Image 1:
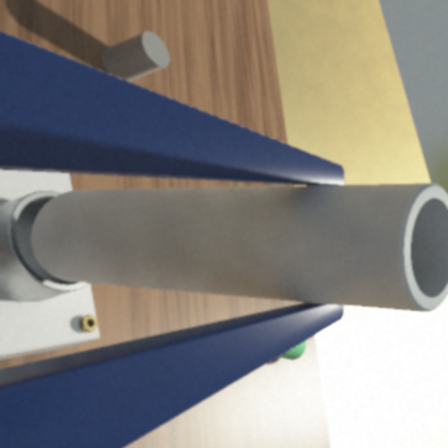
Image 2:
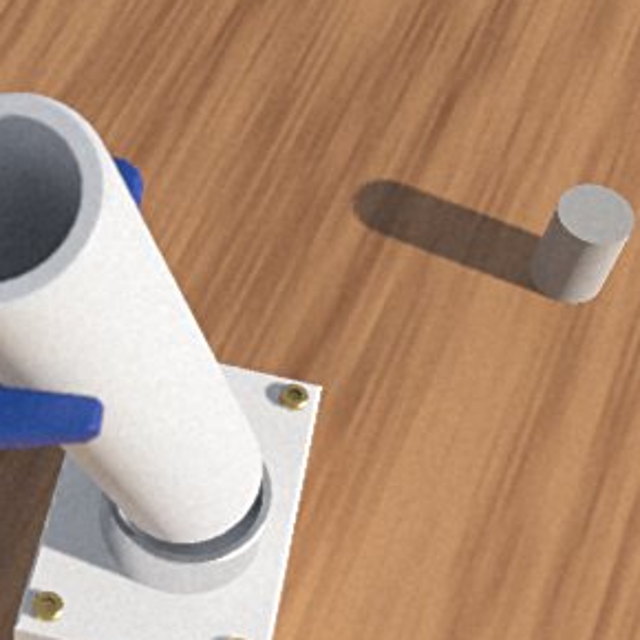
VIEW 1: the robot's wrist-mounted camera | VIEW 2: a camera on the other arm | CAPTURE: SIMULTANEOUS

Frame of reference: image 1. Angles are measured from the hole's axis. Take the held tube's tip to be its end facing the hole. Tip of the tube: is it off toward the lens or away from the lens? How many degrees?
Away from the lens, 18°
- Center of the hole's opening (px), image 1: (60, 240)
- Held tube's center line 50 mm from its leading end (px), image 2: (131, 392)
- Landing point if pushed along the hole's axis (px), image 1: (58, 243)

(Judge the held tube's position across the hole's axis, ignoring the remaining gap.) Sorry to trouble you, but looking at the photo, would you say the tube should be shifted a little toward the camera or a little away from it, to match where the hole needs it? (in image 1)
away

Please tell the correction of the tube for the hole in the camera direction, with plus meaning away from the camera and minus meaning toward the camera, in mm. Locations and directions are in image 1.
+1.3 mm
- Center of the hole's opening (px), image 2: (188, 487)
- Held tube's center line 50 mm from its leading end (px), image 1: (191, 239)

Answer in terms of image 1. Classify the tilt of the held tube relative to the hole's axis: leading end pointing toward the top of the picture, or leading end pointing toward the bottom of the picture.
Up

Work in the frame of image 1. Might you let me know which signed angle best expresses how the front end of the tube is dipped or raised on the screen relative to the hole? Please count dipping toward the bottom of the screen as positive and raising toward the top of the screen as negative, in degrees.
-13°
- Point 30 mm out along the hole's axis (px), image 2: (203, 409)
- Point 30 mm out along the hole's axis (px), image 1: (137, 213)
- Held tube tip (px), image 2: (186, 469)
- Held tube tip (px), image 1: (81, 235)
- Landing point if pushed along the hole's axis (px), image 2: (182, 491)
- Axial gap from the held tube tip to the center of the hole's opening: 9.0 mm
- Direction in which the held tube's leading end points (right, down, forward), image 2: [0.25, 0.30, 0.92]
